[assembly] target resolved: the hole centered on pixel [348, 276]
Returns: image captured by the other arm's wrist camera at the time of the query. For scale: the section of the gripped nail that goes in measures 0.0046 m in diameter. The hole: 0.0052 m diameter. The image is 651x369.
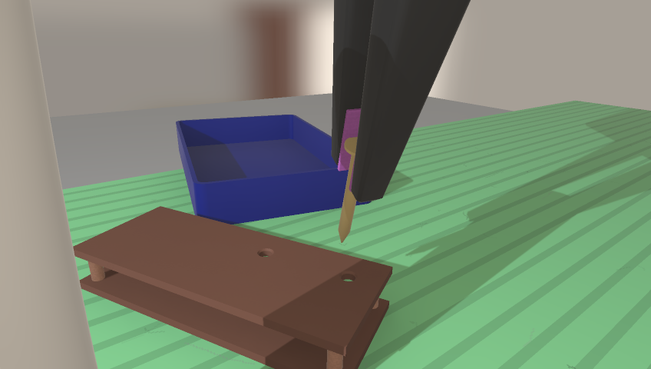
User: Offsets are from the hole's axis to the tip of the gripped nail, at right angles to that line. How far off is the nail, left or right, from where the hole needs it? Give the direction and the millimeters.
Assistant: 3.1 mm left

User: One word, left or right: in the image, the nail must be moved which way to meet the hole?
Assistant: right

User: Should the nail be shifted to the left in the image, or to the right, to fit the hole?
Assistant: It should be shifted to the right.

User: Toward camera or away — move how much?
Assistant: 12.5 mm toward the camera.

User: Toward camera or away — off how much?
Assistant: 12.5 mm away from the camera.

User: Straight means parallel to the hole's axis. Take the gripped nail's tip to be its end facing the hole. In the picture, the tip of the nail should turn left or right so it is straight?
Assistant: right

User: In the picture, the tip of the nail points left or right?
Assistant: left

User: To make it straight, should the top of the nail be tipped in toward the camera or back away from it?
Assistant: It should be tipped 19 degrees back away from the camera.

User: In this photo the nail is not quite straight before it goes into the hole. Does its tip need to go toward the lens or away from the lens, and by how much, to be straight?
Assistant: Toward the lens, 19°

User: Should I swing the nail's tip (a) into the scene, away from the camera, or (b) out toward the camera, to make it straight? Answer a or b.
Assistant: b
